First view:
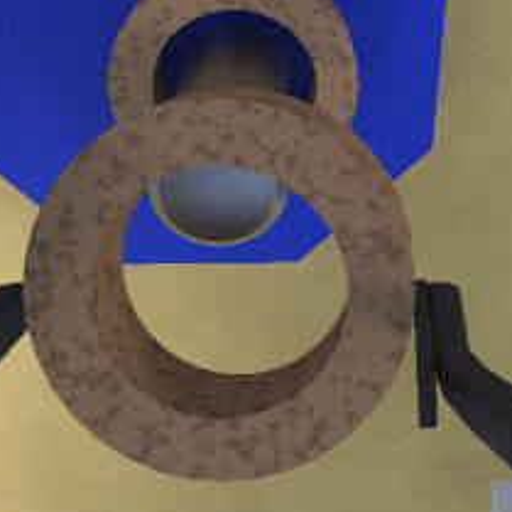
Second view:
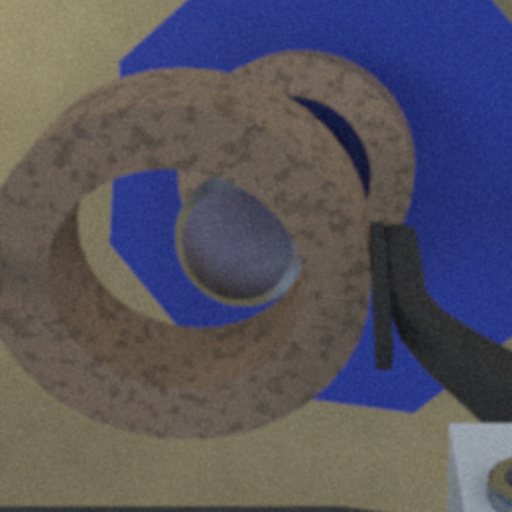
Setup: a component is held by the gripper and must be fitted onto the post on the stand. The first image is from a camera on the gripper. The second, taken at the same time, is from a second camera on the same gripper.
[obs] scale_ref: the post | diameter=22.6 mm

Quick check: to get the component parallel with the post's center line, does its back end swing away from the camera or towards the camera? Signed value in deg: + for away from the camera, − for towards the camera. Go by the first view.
14
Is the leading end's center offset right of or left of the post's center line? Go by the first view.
right
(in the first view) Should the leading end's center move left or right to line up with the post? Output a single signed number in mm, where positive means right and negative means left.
-4
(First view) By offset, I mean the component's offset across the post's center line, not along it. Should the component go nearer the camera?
Yes
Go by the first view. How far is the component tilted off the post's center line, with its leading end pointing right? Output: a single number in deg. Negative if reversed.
10
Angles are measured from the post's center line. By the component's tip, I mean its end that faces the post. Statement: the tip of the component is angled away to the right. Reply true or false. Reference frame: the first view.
true
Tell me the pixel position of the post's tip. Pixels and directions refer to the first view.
(218, 191)
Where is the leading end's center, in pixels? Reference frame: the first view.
(237, 262)
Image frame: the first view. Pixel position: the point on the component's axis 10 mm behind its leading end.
(223, 286)
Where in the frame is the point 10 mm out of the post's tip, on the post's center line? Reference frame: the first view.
(212, 223)
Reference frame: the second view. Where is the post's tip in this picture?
(237, 243)
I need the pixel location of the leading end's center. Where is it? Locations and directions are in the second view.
(193, 230)
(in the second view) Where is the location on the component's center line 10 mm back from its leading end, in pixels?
(180, 271)
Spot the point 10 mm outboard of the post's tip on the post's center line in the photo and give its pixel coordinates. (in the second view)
(219, 265)
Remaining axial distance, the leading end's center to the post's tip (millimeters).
12 mm
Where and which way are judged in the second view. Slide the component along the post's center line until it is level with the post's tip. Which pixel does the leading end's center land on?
(216, 208)
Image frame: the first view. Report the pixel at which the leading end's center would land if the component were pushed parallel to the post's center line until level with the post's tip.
(242, 221)
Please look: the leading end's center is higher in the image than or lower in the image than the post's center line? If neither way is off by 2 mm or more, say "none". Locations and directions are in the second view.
higher
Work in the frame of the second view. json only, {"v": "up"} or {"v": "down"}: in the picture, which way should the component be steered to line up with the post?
{"v": "down"}
